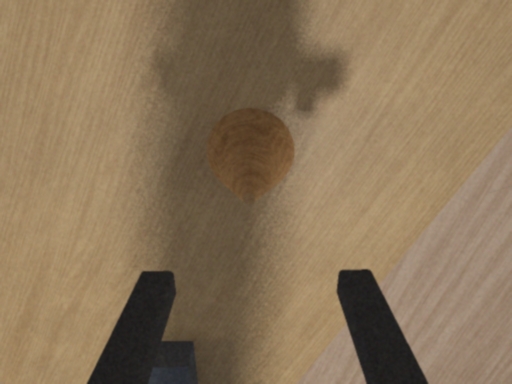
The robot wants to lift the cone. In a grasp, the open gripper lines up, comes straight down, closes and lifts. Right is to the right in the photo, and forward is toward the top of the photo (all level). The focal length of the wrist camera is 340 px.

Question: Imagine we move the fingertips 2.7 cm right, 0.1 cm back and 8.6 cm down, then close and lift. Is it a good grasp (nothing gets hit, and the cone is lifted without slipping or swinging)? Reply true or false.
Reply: false
